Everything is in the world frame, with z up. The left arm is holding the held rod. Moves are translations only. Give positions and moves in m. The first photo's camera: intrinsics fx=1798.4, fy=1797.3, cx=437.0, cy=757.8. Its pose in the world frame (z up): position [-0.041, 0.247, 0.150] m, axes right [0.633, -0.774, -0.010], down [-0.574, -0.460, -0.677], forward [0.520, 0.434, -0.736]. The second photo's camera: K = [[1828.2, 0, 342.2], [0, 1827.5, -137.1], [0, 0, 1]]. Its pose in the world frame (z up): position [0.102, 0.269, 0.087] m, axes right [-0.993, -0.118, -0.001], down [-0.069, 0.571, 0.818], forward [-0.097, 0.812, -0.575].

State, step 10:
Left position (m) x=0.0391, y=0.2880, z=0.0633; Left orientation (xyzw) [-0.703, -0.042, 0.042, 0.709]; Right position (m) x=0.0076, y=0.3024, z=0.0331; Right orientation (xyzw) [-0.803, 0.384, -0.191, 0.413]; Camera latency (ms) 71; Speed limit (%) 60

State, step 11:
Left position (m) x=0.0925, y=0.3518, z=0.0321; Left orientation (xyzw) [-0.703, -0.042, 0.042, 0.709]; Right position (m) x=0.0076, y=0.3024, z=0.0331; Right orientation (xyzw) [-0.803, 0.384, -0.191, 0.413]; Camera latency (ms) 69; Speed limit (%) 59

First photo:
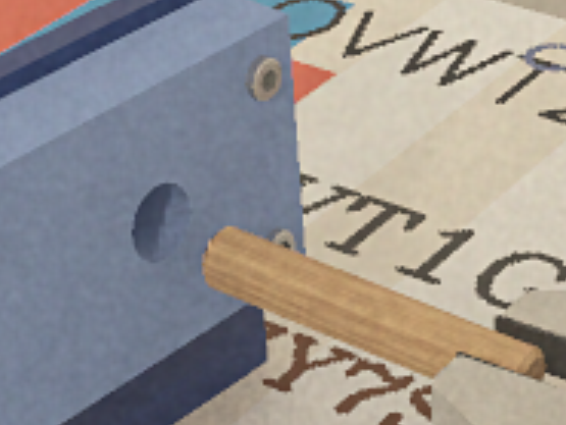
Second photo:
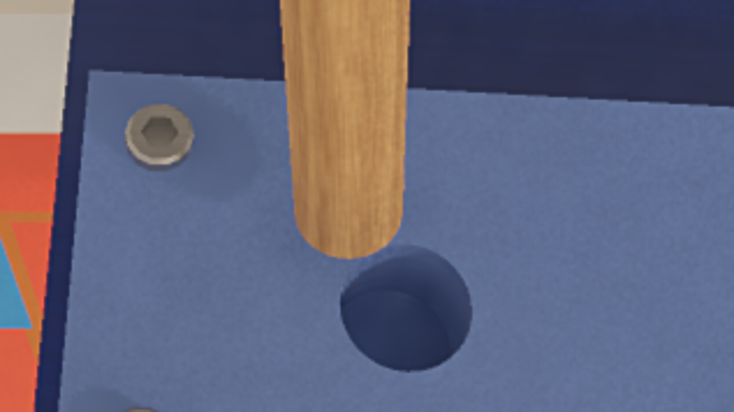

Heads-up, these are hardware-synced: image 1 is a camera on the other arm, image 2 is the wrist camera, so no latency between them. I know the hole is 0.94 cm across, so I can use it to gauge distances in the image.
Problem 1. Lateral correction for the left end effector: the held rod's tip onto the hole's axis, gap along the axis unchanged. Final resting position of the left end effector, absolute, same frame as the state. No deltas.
x=0.0879, y=0.3518, z=0.0371

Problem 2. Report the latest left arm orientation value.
[-0.703, -0.042, 0.042, 0.709]
